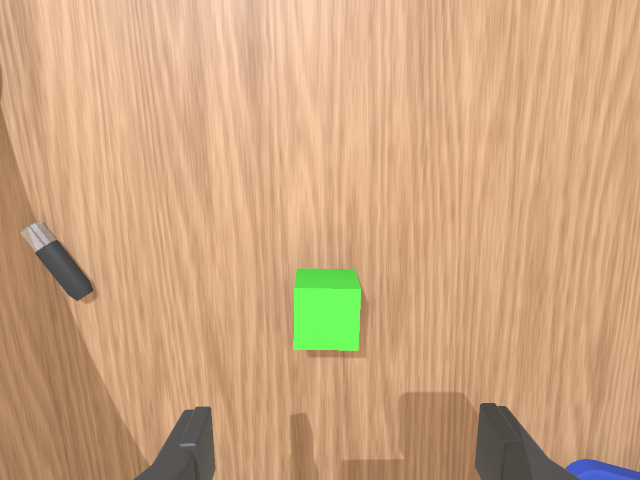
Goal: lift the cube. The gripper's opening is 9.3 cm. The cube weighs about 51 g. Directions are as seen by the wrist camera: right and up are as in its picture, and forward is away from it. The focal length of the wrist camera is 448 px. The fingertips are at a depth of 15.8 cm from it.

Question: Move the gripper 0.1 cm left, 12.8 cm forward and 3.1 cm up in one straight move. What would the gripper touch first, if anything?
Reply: Nothing

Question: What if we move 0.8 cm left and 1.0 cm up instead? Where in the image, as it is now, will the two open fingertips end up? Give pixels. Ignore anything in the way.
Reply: (192, 409) and (455, 406)

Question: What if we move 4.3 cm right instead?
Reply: (335, 438) and (597, 435)

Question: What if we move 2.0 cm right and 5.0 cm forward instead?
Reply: (281, 390) and (481, 388)

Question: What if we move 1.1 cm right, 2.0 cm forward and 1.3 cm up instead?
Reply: (254, 383) and (487, 381)

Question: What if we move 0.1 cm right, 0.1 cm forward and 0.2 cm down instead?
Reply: (217, 443) and (478, 439)

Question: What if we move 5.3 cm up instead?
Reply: (213, 288) and (476, 286)

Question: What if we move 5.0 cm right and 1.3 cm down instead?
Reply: (356, 474) and (618, 471)
